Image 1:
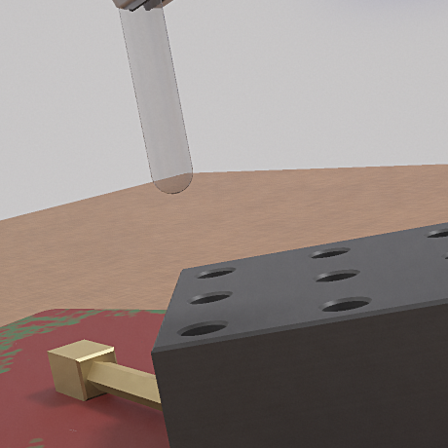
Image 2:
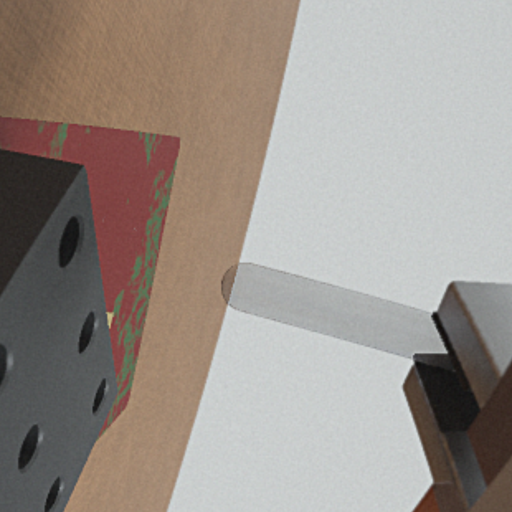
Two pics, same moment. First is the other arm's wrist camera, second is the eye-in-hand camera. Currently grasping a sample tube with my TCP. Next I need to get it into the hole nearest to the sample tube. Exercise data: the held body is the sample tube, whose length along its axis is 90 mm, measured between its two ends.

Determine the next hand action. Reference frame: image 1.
It's lined up and straight, so slide it straight in.
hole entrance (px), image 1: [203, 328]
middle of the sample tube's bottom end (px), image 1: [175, 193]
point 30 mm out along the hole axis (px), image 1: [181, 214]
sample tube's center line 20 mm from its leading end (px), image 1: [160, 113]
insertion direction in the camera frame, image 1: [0.19, 0.95, 0.23]
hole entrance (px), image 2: [71, 242]
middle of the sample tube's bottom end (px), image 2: [222, 280]
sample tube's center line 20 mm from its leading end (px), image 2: [312, 305]
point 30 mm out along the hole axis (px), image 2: [198, 275]
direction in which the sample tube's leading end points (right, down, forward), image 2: [-0.92, -0.26, 0.28]
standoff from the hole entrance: 35.4 mm
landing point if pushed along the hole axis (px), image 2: [72, 242]
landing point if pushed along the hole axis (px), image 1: [201, 328]

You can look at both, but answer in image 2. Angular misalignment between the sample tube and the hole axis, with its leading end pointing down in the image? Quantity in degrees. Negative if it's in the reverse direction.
0
